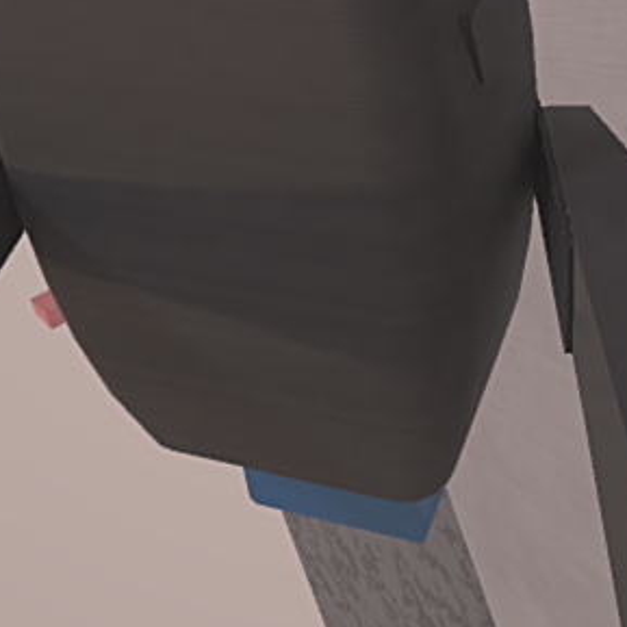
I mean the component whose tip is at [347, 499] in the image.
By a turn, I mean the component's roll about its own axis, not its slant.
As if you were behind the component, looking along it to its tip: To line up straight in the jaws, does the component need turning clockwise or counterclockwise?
Counterclockwise
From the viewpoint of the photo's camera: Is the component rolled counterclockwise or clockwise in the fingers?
Clockwise
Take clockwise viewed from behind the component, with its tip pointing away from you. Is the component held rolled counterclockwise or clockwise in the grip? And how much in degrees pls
Clockwise, 19°
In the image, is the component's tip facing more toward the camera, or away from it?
Away
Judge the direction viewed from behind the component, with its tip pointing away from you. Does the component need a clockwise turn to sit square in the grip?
No
